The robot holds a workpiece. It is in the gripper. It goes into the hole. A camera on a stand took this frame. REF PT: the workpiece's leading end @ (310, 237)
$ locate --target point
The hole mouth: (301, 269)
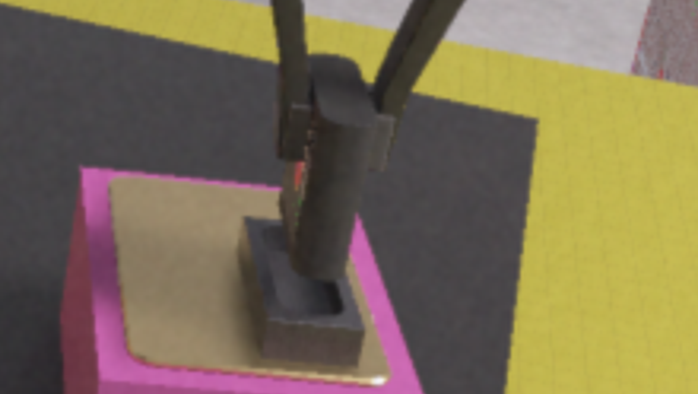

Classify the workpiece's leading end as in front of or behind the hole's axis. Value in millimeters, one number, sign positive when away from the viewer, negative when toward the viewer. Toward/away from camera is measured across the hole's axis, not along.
-1
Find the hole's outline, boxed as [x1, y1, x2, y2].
[262, 225, 343, 316]
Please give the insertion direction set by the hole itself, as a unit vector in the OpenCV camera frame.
[-0.14, 0.89, 0.44]
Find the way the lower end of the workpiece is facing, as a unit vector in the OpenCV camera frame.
[-0.14, 0.89, 0.44]
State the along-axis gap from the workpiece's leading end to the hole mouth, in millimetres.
11 mm
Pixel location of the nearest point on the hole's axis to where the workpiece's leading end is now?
(308, 236)
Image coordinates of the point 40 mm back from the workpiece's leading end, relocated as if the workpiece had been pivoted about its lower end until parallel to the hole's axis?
(336, 107)
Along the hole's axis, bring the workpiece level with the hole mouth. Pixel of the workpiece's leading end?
(303, 270)
